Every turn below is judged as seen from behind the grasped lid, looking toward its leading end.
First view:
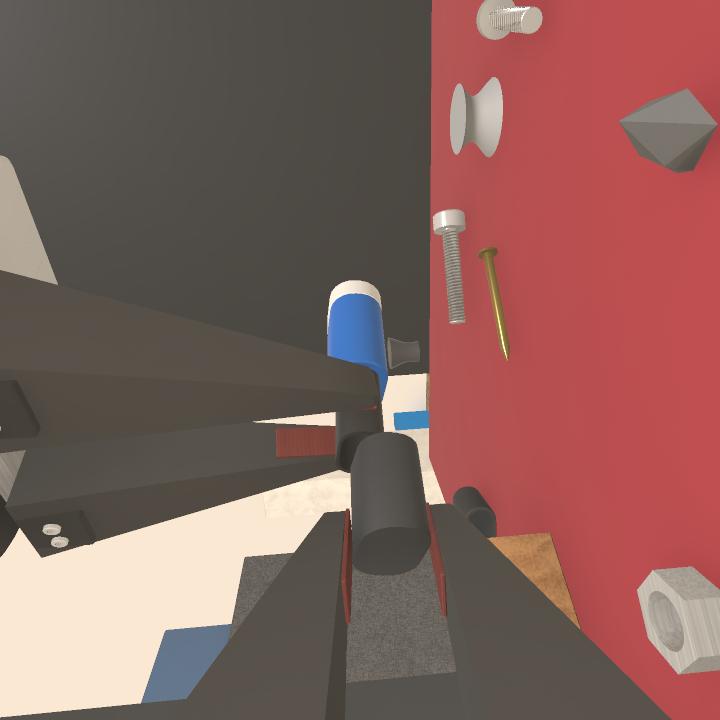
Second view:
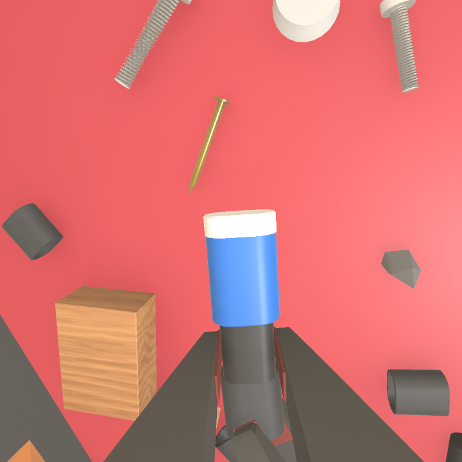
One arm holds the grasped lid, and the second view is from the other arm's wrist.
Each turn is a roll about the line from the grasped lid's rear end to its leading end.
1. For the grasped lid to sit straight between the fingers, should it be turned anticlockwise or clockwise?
anticlockwise

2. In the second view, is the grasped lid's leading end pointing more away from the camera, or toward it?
toward

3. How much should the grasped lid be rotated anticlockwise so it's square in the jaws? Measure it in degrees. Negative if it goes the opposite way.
16.3
